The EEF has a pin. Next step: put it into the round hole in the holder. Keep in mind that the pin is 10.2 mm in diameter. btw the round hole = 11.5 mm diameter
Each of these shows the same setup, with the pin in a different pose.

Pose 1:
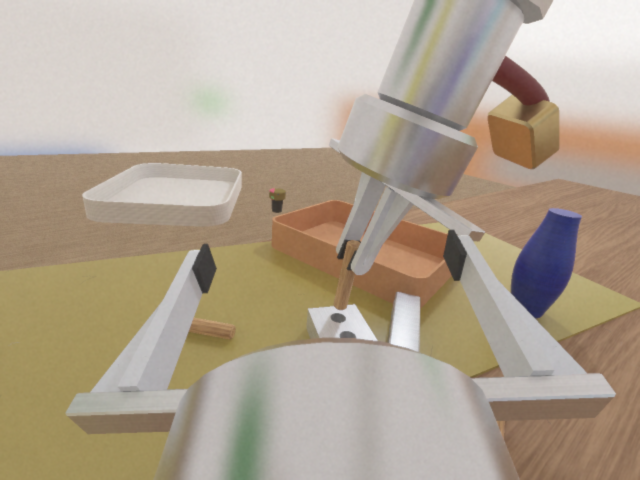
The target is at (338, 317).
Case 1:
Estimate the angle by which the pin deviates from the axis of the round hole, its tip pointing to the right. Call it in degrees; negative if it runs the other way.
-4
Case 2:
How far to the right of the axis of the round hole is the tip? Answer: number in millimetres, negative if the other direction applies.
0.1
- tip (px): (339, 307)
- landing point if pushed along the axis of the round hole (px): (339, 312)

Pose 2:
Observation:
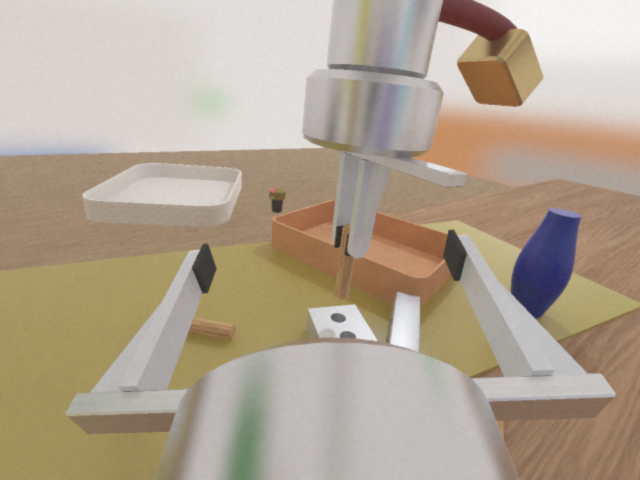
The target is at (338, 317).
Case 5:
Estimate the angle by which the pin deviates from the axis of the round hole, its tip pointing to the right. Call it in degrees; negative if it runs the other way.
0
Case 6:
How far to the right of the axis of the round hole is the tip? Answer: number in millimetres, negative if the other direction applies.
0.2
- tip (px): (341, 296)
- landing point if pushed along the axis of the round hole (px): (338, 318)

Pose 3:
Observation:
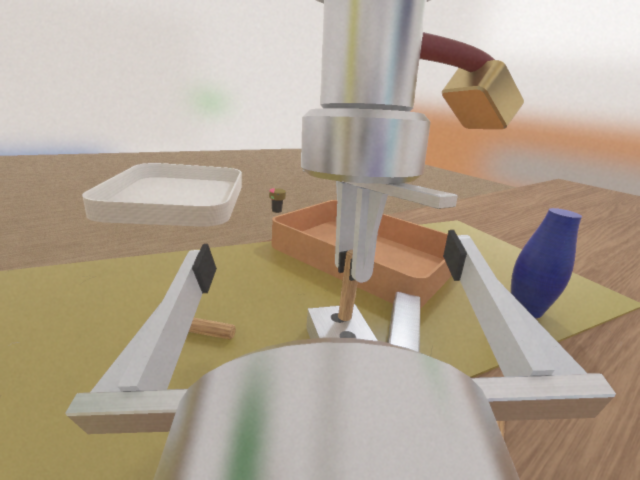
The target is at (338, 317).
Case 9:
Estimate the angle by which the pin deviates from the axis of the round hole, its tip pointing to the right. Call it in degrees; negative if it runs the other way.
0
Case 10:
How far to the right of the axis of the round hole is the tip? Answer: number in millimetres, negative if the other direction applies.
4.6
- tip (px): (344, 317)
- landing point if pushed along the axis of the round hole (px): (344, 318)

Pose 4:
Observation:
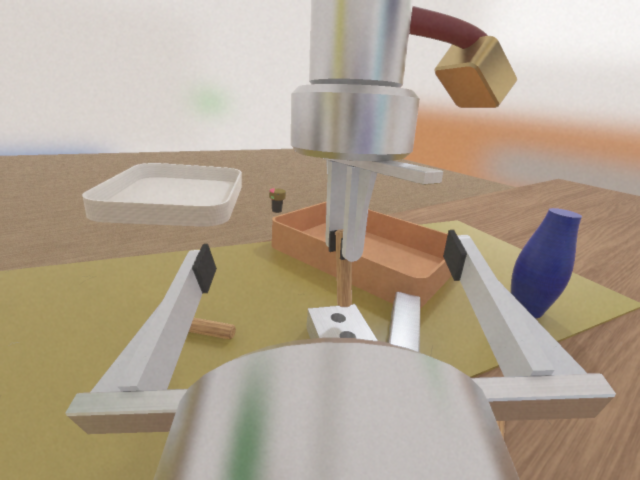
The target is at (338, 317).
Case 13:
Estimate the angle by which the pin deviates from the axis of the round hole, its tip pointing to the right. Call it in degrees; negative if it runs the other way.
9
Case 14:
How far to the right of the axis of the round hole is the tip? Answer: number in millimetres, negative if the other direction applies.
3.2
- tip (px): (344, 305)
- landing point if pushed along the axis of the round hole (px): (342, 321)

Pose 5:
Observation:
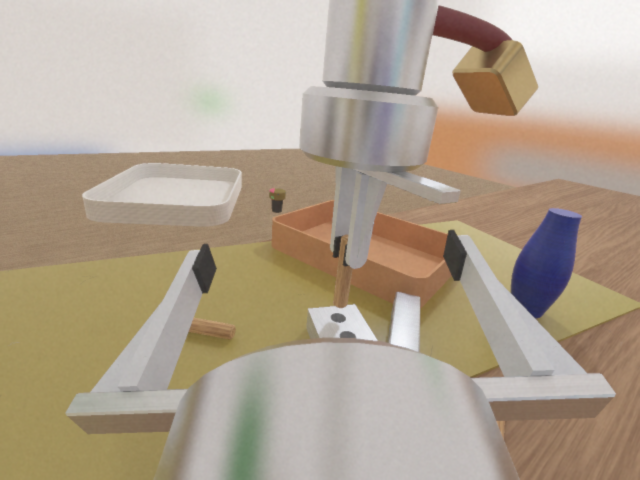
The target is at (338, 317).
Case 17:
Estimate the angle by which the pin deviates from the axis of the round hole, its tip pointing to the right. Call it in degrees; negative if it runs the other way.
0
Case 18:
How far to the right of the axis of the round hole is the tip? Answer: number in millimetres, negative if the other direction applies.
0.0
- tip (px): (339, 305)
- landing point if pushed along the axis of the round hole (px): (338, 317)

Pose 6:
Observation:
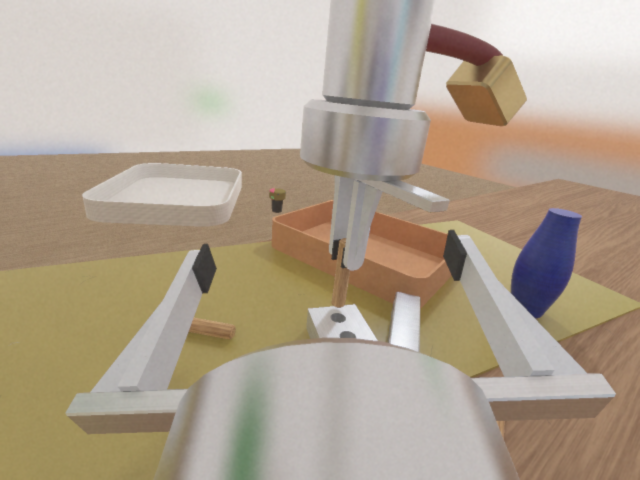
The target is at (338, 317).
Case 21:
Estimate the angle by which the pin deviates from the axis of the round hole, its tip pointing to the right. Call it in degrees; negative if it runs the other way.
0
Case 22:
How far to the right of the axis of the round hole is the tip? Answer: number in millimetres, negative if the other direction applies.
-1.4
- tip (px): (338, 304)
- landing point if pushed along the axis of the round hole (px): (337, 309)

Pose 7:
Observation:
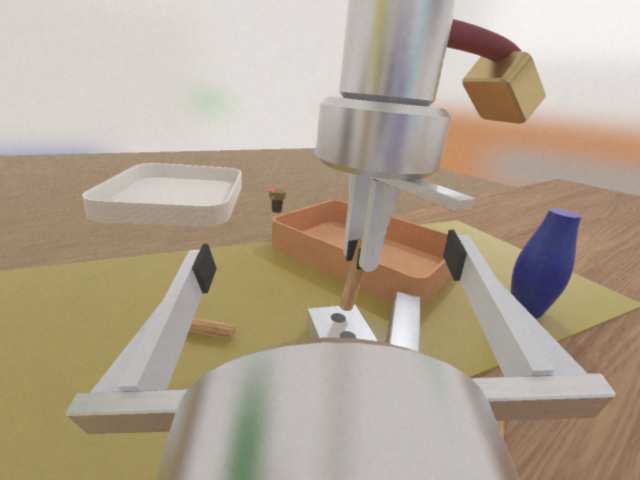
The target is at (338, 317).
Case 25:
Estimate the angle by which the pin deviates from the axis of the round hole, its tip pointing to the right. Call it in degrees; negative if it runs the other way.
-8
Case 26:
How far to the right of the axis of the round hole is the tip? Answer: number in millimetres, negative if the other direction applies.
4.0
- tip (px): (345, 308)
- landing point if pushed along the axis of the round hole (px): (344, 316)

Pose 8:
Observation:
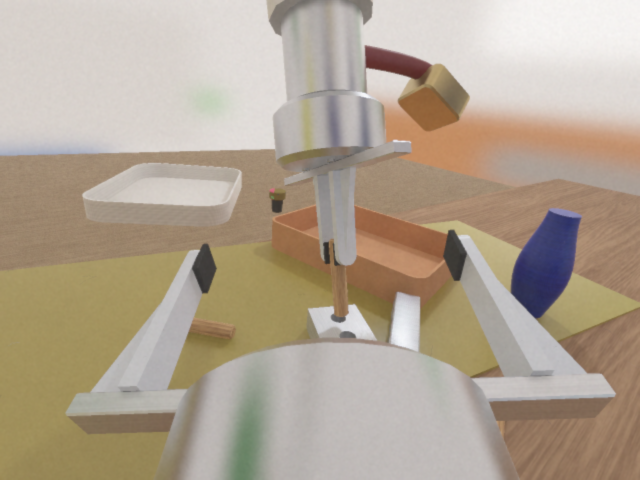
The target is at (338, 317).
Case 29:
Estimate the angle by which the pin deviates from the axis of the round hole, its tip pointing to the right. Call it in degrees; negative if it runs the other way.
12
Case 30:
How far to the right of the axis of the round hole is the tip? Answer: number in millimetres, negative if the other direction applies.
2.1
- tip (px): (341, 315)
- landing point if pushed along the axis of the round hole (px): (340, 325)
